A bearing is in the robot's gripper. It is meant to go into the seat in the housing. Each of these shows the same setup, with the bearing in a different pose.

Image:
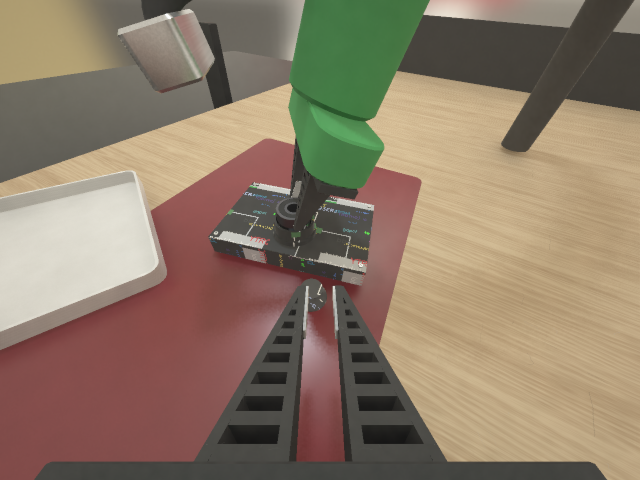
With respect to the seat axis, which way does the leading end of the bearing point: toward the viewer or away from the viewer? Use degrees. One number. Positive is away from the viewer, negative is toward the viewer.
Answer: 0

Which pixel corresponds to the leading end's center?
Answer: (294, 216)

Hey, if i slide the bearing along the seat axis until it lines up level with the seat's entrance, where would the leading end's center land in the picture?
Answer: (294, 218)

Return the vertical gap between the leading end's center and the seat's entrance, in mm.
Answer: 1.8 mm

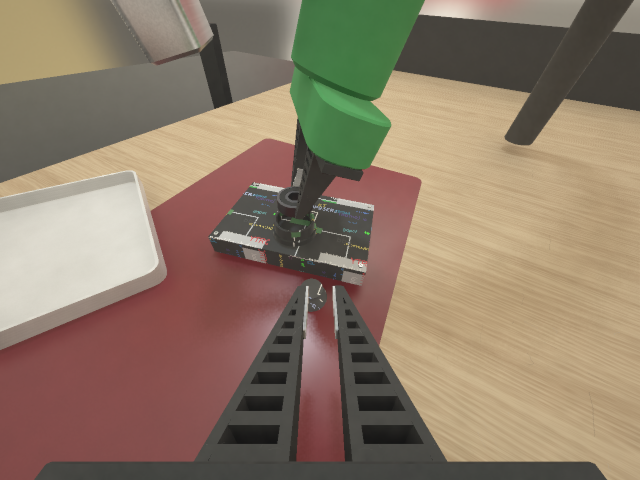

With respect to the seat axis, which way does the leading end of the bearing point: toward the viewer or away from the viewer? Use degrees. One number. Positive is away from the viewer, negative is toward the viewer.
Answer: 0

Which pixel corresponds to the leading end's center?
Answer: (295, 205)

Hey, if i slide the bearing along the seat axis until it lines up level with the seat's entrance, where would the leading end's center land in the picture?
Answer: (295, 215)

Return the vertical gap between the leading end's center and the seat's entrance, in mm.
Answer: 12.1 mm

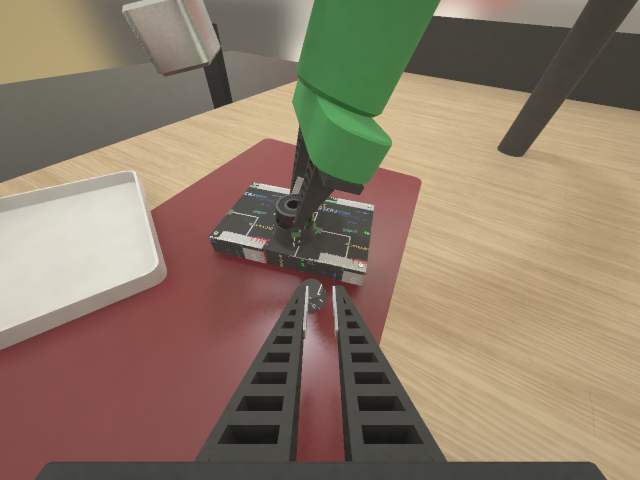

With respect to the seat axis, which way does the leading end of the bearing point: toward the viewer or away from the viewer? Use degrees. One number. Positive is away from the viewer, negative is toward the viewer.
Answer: 0

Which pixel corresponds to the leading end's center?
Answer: (294, 213)

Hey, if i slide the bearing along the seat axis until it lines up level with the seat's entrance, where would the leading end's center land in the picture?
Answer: (294, 218)

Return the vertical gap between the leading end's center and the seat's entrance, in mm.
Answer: 5.9 mm

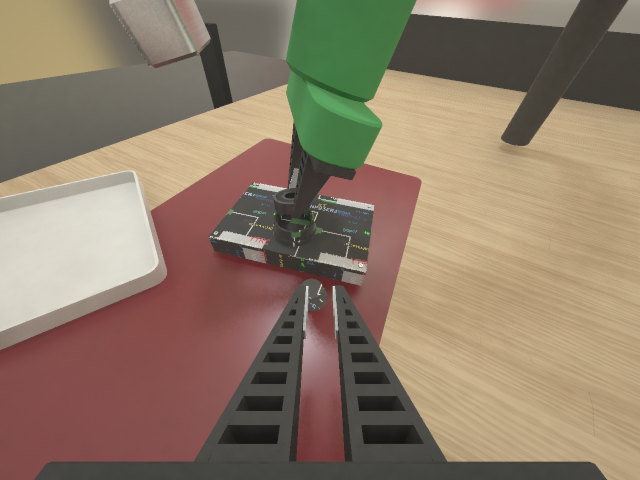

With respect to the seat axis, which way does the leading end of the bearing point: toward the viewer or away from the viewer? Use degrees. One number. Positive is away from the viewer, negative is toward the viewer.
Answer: -11

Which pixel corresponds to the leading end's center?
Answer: (292, 205)

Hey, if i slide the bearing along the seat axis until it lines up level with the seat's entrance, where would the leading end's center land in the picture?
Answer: (292, 214)

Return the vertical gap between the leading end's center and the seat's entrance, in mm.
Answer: 10.2 mm

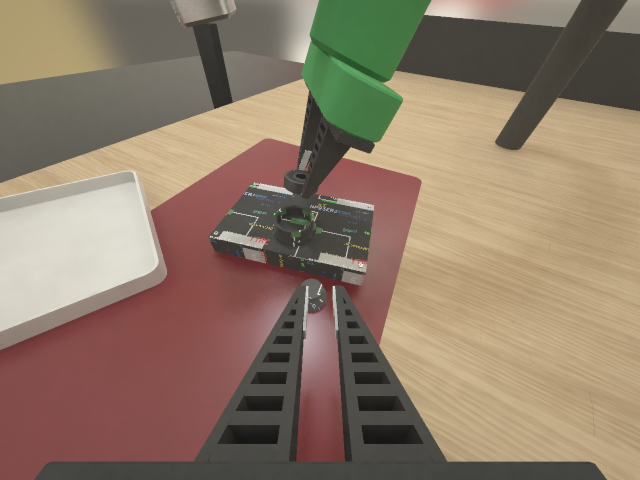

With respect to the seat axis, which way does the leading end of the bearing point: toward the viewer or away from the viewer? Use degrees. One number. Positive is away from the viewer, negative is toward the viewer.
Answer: -9

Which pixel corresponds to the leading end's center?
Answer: (301, 187)

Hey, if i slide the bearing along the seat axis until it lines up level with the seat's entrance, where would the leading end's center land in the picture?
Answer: (301, 204)

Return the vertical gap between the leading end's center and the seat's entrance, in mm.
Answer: 20.6 mm

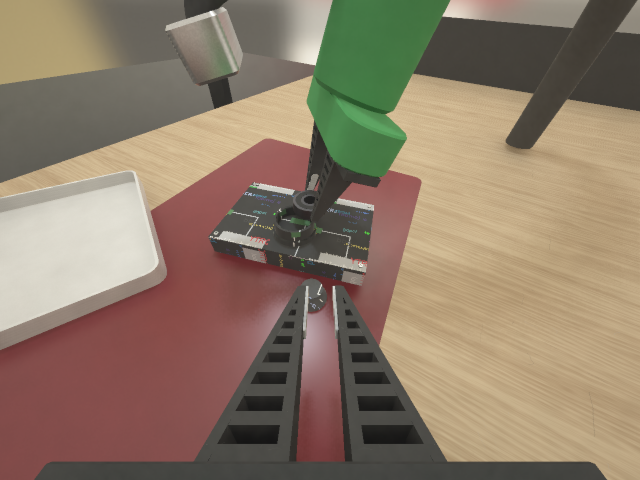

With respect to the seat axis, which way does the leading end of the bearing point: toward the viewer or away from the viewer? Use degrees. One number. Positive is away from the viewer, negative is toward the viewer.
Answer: 0

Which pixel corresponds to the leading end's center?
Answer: (310, 208)

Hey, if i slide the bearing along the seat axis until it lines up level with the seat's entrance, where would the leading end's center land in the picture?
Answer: (309, 210)

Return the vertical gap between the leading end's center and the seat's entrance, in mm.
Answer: 3.1 mm

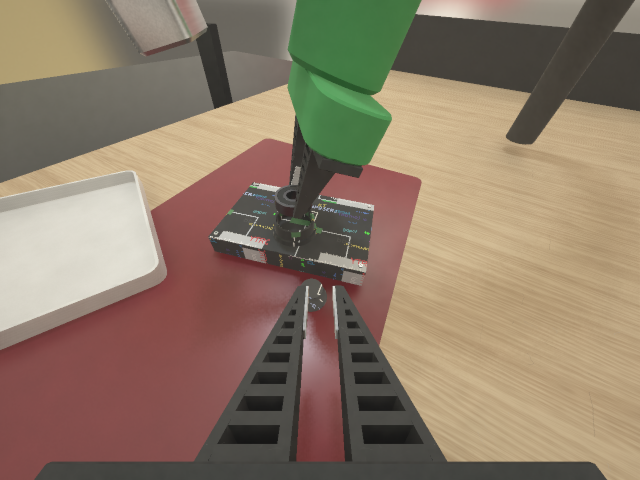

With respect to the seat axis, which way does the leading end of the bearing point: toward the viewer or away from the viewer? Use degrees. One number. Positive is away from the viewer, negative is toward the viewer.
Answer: 0

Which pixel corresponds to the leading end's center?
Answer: (293, 204)

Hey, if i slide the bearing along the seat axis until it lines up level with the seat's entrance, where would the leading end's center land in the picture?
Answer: (294, 217)

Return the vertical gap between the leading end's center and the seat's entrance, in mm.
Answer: 15.6 mm

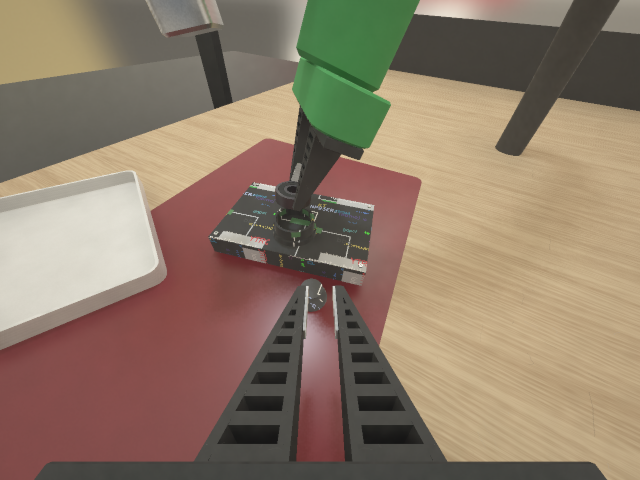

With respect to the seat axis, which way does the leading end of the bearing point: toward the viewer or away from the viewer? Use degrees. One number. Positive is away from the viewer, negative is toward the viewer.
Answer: -5

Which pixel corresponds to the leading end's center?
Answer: (293, 199)

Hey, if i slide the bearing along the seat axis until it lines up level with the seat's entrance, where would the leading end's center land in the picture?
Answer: (293, 212)

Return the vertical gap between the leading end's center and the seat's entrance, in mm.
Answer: 15.4 mm
